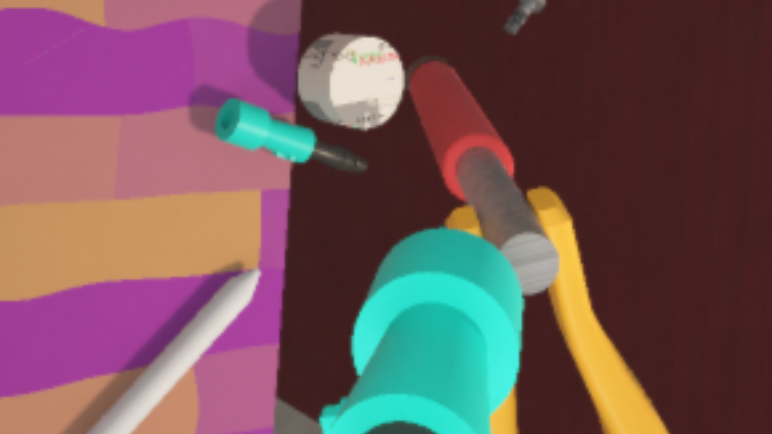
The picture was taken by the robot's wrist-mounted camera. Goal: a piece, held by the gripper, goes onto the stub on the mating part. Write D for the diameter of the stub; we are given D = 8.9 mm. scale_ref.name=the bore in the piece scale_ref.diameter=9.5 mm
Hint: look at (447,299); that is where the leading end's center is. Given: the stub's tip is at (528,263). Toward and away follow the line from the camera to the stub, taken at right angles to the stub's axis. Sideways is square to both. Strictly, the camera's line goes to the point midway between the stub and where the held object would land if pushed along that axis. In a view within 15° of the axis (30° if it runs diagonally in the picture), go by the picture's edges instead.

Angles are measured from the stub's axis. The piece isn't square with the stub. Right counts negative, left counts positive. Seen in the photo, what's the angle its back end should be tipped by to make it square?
-11°
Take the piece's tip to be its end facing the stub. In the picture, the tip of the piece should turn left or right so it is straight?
left
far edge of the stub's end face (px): (539,291)
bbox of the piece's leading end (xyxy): [374, 227, 522, 369]
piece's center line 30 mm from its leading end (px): (422,400)
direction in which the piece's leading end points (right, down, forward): [0.19, -0.14, 0.97]
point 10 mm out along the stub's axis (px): (541,288)
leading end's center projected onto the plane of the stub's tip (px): (445,293)
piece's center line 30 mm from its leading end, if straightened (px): (475,396)
